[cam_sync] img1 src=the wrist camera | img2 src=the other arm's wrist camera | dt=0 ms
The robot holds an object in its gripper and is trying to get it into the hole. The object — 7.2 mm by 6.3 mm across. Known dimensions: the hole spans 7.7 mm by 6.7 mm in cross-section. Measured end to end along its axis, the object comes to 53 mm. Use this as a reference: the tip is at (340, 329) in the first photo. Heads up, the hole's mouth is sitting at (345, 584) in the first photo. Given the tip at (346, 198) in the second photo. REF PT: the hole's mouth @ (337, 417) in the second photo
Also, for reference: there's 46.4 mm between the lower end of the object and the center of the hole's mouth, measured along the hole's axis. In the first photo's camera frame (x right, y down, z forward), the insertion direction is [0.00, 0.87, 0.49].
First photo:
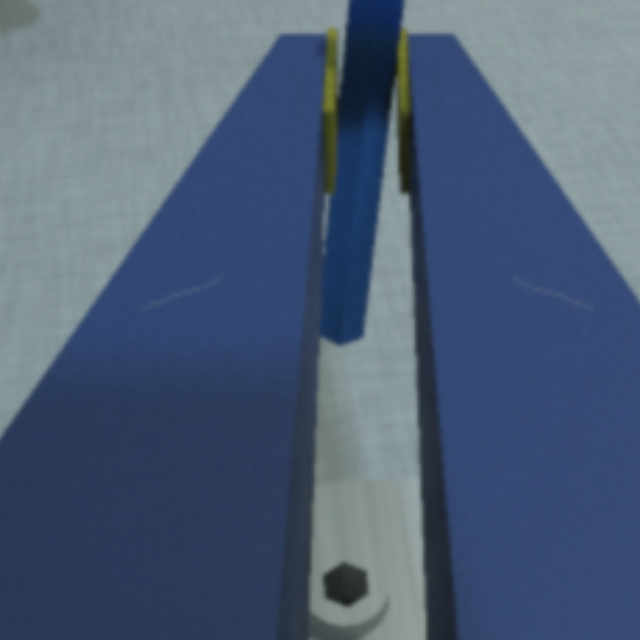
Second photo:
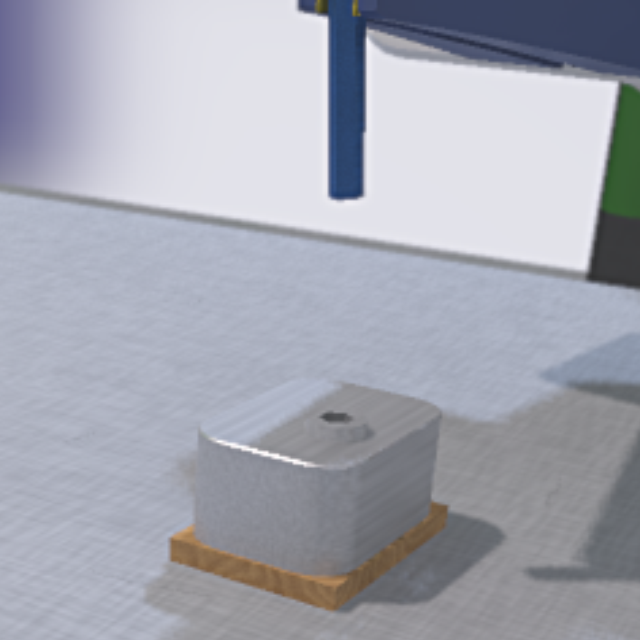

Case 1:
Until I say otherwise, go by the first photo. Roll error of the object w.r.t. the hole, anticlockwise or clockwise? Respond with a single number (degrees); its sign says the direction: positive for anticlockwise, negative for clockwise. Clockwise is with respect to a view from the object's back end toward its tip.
-6

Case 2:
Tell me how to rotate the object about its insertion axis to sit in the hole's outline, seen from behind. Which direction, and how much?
Counterclockwise, 6 degrees

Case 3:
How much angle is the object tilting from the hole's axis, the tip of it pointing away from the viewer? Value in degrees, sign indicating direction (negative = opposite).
0

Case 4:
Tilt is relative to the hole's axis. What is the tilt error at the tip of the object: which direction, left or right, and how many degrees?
Left, 5°

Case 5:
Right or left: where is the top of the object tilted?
right

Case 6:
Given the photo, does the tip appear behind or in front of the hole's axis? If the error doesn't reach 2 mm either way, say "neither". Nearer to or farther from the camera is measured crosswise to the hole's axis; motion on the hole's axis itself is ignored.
Behind
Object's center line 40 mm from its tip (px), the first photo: (368, 74)
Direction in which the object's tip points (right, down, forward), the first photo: [-0.09, 0.87, 0.48]
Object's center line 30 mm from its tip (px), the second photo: (347, 33)
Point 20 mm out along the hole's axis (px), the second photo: (345, 325)
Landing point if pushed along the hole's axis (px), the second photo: (325, 423)
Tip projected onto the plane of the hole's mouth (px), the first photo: (343, 556)

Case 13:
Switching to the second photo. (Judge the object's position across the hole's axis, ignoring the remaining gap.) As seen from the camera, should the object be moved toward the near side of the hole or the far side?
far

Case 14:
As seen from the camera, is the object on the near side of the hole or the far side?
near
